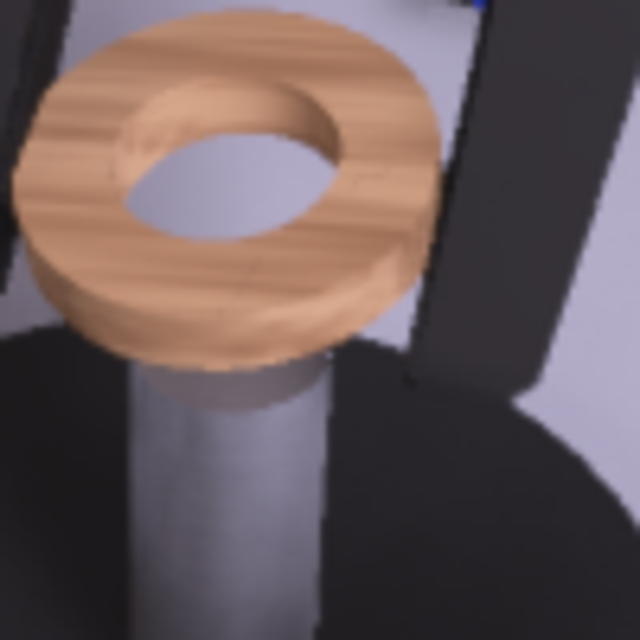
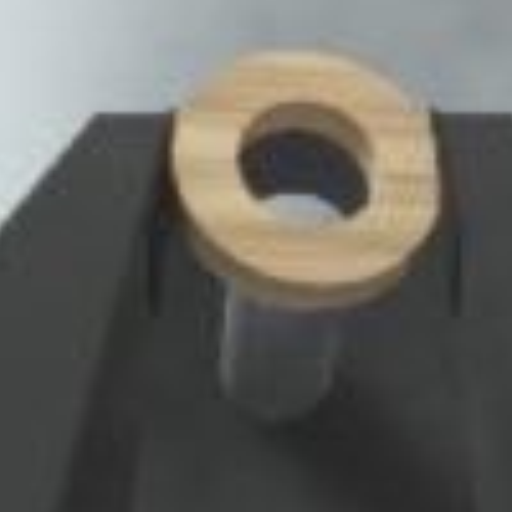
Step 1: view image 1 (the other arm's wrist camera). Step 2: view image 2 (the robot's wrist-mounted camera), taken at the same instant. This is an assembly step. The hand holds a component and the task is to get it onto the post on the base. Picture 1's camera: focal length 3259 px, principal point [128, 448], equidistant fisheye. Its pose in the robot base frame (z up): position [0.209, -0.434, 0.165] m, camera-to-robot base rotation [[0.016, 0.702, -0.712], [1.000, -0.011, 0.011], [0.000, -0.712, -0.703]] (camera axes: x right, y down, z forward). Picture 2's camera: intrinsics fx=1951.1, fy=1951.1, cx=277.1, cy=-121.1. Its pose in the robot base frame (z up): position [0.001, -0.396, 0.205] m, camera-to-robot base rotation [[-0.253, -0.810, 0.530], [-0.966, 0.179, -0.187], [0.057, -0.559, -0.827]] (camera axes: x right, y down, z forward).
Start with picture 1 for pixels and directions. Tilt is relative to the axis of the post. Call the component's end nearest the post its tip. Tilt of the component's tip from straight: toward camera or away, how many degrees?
Away, 5°

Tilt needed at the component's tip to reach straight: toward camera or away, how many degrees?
Toward, 5°

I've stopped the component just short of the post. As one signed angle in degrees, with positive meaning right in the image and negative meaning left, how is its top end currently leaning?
-7°

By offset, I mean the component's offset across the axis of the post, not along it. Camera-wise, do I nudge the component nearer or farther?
farther

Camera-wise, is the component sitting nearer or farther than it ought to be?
nearer
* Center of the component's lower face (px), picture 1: [234, 213]
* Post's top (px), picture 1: [231, 342]
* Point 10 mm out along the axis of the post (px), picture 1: [234, 212]
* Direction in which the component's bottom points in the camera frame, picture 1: [0.13, 0.64, 0.76]
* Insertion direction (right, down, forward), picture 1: [0.00, 0.71, 0.70]
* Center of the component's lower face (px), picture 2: [299, 189]
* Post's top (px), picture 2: [294, 251]
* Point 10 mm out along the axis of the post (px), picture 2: [301, 206]
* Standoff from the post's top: 11.0 mm
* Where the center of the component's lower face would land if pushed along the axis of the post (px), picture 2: [292, 239]
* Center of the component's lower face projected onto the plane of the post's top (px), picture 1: [230, 356]

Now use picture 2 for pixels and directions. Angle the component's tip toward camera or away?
away

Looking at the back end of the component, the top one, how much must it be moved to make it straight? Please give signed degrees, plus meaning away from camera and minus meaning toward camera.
-8°

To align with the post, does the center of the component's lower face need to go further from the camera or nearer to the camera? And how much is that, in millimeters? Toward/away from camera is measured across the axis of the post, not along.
1.1 mm nearer

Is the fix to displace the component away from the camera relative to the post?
No
